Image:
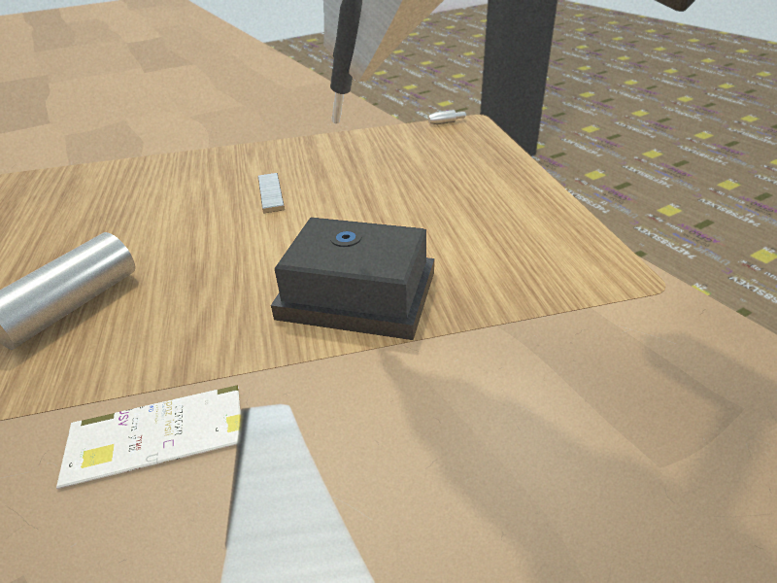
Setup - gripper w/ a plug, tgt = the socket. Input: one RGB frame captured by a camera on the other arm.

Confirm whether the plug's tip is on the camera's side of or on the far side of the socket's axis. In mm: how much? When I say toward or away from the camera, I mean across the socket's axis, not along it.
far side, 0.6 mm
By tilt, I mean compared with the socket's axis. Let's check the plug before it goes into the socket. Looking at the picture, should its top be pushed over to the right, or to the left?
Left
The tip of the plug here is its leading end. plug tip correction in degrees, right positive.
11
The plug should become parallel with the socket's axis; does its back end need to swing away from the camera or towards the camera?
away
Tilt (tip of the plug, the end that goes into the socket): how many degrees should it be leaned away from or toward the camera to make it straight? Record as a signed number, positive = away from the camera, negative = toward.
-18°
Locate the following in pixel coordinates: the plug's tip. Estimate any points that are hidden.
[335, 121]
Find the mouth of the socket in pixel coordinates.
[345, 236]
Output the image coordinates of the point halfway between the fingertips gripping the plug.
[344, 65]
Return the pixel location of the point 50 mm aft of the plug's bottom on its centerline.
[350, 15]
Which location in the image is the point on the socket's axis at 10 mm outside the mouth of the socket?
[344, 220]
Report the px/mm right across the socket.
1.9
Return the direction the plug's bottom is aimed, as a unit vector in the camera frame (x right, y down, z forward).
[-0.19, 0.57, 0.80]
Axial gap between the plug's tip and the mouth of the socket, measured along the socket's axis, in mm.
62.1 mm
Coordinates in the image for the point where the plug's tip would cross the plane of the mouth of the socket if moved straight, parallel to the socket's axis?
[347, 236]
